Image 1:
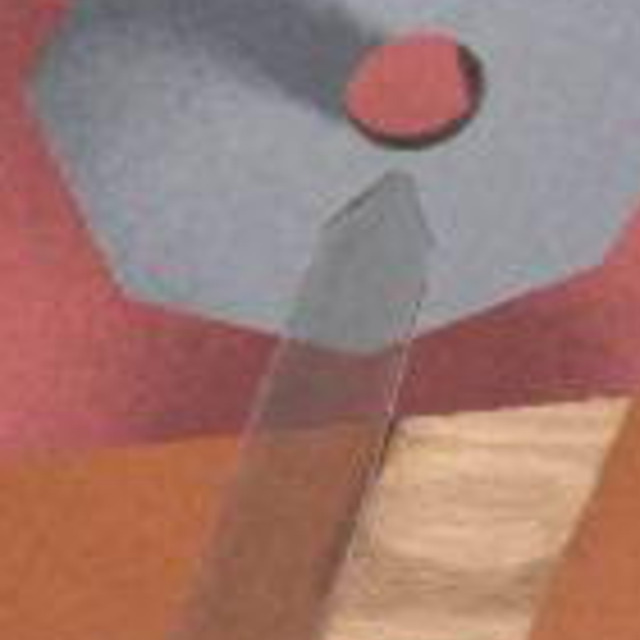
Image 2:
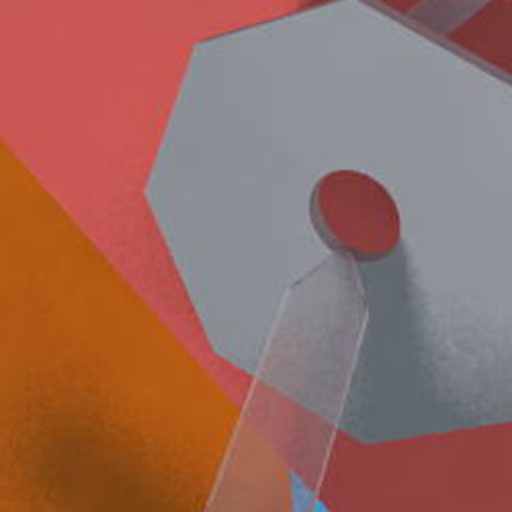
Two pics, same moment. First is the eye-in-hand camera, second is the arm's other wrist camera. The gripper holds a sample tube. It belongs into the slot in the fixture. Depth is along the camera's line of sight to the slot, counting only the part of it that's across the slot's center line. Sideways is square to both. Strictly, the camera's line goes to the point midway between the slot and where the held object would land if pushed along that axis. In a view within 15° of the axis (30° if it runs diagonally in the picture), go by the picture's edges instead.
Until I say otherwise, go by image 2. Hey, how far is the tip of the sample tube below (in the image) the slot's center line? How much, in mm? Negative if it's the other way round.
2.2
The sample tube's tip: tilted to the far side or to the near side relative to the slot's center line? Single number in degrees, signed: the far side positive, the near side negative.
3
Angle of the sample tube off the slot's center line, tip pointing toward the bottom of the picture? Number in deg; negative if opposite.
-18
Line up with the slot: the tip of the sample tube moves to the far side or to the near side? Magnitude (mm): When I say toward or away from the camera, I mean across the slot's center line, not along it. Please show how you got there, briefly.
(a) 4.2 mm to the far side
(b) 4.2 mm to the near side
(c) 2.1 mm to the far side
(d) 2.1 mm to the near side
Image 2: tip at (342, 257), slot at (354, 216)
Image 1: tip at (399, 181), slot at (416, 93)
Let g be the gap along the axis, d the offset away from image 2's camera, and s the offset downward in image 2
s ≈ 2.2 mm
In image 2 it looks 3.5 mm out along the axis: 0.64 g + 0.77 d - 0.01 s = 3.5
In image 1 it looks 6.0 mm out along the axis: 0.58 g - 0.8 d - 0.16 s = 6.0
Solving: g = 8.0 mm, d = -2.1 mm
Final answer: c
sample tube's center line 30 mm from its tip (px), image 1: (290, 513)
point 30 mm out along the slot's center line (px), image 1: (472, 362)
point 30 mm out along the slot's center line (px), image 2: (186, 379)
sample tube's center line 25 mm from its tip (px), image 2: (277, 456)
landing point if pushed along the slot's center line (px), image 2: (379, 219)
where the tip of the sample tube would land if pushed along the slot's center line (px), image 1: (387, 118)
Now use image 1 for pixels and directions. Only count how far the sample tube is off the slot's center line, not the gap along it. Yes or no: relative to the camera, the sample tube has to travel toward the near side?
Yes
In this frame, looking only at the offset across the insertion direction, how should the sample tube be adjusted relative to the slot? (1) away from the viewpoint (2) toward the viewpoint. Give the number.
2
